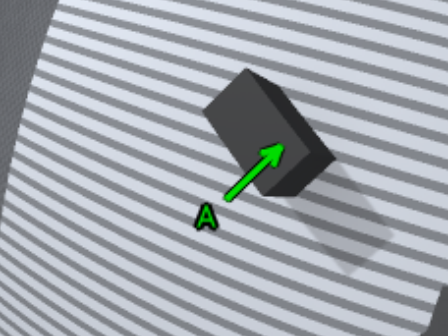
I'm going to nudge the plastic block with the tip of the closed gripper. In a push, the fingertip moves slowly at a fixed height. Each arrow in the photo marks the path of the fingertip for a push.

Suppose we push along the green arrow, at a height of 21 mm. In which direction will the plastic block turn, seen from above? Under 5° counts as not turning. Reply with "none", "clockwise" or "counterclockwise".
counterclockwise
